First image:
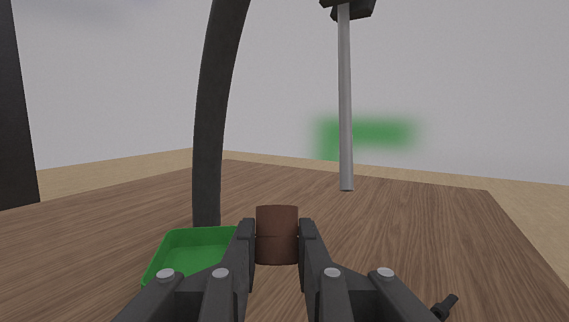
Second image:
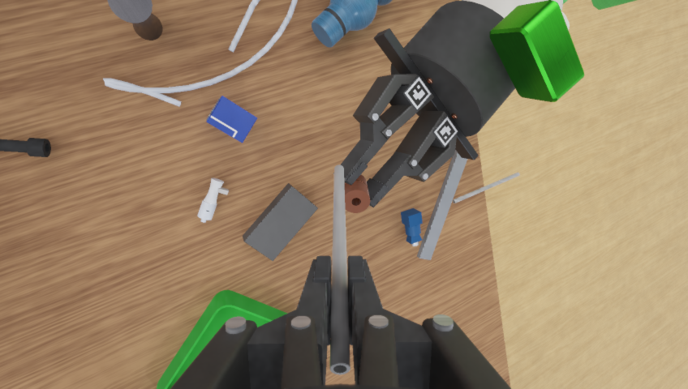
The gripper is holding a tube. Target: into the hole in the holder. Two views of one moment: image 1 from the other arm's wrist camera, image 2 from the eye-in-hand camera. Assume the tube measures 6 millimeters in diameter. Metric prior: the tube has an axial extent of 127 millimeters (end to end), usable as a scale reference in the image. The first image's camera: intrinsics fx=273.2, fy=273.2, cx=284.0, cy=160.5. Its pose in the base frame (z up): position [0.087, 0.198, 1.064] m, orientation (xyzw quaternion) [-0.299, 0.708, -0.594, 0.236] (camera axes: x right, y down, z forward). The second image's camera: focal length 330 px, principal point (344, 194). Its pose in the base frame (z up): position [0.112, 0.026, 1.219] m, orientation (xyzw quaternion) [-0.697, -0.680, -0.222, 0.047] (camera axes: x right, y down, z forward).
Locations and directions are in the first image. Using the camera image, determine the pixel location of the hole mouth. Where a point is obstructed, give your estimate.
(277, 207)

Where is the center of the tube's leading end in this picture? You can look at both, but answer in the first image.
(346, 190)

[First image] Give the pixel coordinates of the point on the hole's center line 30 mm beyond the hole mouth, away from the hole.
(277, 144)

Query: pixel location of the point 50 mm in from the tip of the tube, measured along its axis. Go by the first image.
(344, 86)

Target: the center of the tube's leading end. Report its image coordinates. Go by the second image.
(339, 169)

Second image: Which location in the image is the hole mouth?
(356, 201)

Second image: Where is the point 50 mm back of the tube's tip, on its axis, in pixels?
(339, 215)

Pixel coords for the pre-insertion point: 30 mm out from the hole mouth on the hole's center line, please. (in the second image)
(360, 229)

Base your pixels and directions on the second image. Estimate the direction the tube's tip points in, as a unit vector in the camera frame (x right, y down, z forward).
[-0.02, -0.52, 0.85]

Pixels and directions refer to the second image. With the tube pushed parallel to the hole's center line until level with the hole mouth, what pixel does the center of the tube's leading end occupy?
(338, 164)

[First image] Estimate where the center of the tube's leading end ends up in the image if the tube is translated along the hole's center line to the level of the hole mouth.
(347, 204)

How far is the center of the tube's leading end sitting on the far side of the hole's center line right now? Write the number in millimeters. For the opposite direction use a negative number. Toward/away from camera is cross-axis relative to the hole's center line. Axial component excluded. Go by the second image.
-30.0

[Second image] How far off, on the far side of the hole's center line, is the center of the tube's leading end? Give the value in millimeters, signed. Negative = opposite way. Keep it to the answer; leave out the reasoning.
-30.0

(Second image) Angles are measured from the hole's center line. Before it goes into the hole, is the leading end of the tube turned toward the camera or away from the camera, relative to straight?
away

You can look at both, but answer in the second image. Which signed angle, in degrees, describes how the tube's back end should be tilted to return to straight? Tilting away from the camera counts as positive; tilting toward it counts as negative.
+2.1°

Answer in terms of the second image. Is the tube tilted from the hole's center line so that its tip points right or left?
Right

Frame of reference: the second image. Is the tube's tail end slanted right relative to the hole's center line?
No

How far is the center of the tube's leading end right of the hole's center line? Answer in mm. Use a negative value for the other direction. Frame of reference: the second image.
-8.8
